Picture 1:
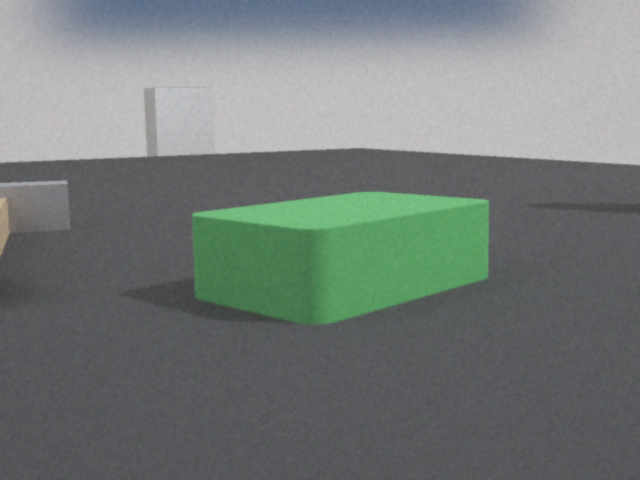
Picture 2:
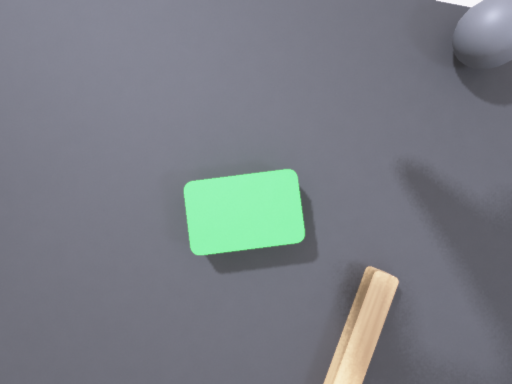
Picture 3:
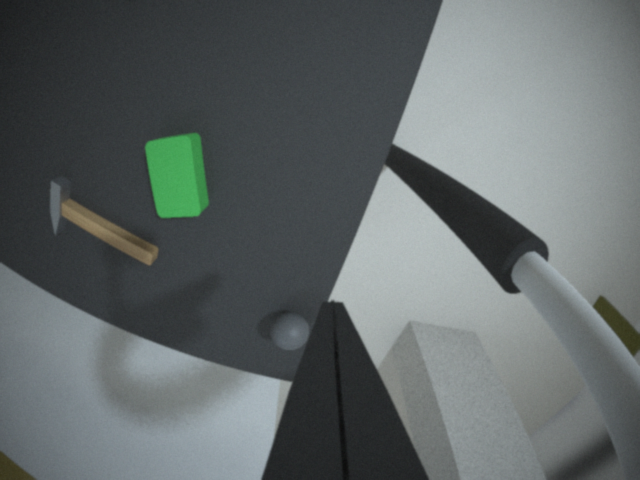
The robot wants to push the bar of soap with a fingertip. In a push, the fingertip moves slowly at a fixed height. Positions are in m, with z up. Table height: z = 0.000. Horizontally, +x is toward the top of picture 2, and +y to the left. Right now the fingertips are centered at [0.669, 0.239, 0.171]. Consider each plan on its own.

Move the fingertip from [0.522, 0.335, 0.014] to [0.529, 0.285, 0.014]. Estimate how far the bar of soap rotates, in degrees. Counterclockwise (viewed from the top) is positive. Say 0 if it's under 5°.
-11

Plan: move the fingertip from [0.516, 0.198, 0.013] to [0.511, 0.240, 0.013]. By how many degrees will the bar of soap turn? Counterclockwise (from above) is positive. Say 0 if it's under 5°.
0

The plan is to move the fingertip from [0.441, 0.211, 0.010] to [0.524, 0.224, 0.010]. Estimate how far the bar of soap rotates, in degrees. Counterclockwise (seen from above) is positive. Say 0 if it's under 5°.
40

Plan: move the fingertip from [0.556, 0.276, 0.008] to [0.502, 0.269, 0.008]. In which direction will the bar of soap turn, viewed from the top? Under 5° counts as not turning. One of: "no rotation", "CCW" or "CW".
CCW

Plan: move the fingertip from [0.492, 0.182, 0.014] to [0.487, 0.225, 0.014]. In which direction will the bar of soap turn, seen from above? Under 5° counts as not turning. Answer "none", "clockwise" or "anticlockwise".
clockwise

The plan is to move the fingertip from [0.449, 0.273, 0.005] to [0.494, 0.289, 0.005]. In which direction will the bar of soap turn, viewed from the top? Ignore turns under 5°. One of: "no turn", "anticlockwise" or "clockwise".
clockwise

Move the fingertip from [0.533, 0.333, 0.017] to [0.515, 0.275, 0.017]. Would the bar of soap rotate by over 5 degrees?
No

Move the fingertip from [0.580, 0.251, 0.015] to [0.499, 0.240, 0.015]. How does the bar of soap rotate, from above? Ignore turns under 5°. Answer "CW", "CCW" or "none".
CW
